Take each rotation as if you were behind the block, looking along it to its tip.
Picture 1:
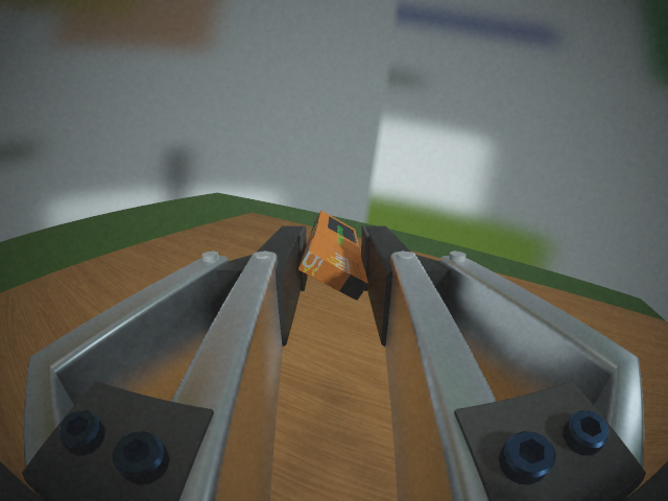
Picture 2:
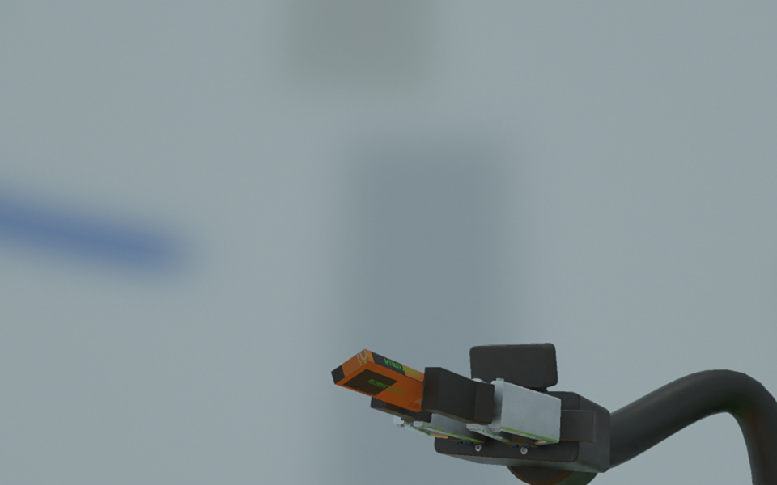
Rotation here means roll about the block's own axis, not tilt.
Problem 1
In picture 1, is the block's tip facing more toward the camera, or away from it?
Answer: Away

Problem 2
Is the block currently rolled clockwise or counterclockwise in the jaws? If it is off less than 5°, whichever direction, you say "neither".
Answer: Clockwise
